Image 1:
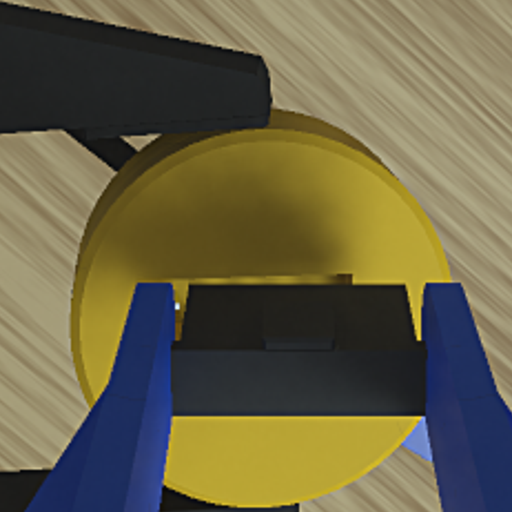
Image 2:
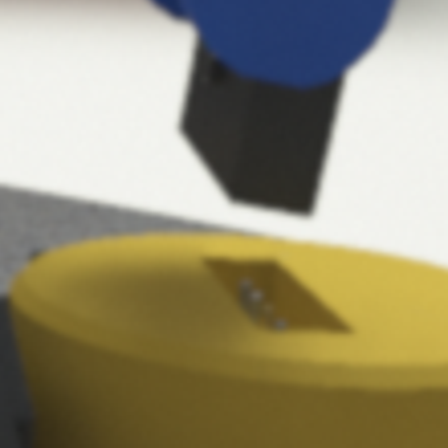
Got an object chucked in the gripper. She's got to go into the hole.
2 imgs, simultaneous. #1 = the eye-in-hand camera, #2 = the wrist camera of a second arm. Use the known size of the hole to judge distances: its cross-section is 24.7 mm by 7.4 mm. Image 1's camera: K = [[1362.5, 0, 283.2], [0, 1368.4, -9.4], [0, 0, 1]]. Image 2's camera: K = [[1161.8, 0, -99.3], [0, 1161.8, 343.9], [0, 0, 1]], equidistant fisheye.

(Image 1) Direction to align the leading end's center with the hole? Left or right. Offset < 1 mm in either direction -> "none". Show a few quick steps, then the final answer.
Leading end at (297, 310), hole at (249, 307)
Gap along the axis ≈ 8.8 mm
Pushed straight in, it lands at (288, 287)
Its miss has a component of 43.5 px right
Scale that way ≈ 8.53 px/mm
Offset = 43.5 / 8.53 = 5.1 mm
Answer: left

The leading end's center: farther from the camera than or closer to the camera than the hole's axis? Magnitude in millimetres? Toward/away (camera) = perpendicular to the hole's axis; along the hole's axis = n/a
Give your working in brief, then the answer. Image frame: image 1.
Image 1: leading end at (297, 310), hole at (249, 307)
Image 2: leading end at (237, 171), hole at (269, 290)
Let g be the gap along the axis, d the offset away from image 1's camera, and s the offset to the right in image 1
s ≈ 5.1 mm
In image 1 it looks 1.8 mm out along the axis: 0.32 g + 0.95 d - 0.05 s = 1.8
In image 2 it looks 9.5 mm out along the axis: 0.98 g + 0.12 d + 0.19 s = 9.5
Solving: g = 8.8 mm, d = -0.8 mm
Answer: 0.8 mm closer

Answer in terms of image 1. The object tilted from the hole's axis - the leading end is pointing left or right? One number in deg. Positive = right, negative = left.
9

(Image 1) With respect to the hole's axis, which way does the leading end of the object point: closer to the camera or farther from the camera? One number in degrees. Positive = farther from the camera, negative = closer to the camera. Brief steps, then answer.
Leading end at (297, 310)
10 mm back along its center line: (298, 353)
If it were straight, that would be at (309, 341)
The difference has a component of 8.7 px farther from the camera
At about 9.29 px/mm, that's 8.7 / 9.29 = 0.9 mm
Its back end leans asin(0.9 / 10) = 5° that way, so its leading end points closer to the camera
Answer: -5

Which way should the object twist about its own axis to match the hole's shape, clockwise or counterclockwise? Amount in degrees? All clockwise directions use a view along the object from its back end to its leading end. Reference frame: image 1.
1° clockwise

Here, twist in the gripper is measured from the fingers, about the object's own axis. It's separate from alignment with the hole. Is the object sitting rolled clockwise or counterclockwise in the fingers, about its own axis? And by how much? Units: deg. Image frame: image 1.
0°
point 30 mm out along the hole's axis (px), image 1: (276, 406)
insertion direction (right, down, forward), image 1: [-0.11, -0.08, 0.99]
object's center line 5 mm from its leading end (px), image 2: (250, 112)
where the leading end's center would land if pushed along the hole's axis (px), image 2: (229, 276)

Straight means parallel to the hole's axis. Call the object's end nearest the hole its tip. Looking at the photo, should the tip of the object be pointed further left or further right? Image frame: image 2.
It should be pointed further right.

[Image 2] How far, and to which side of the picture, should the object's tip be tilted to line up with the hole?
9° to the right
